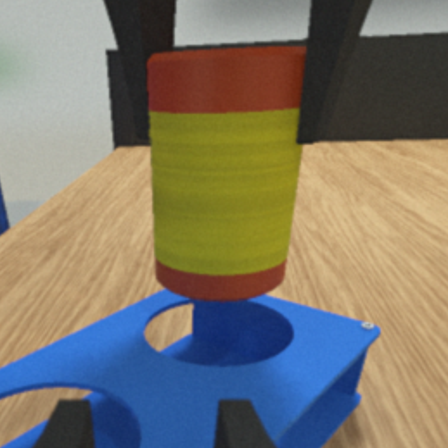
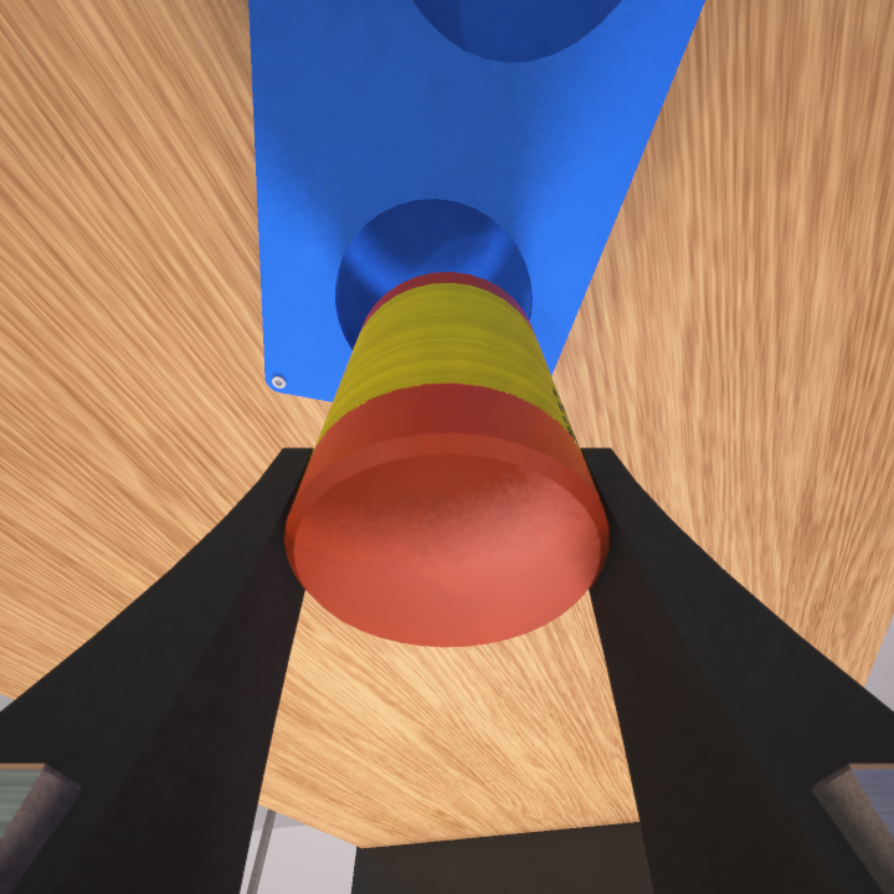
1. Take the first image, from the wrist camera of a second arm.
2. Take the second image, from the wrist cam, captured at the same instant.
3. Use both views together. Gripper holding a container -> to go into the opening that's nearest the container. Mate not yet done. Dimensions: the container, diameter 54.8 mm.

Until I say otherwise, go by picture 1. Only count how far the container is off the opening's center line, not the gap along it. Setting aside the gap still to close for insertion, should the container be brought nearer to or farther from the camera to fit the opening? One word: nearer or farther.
nearer

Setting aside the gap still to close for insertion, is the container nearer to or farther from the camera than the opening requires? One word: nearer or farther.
farther
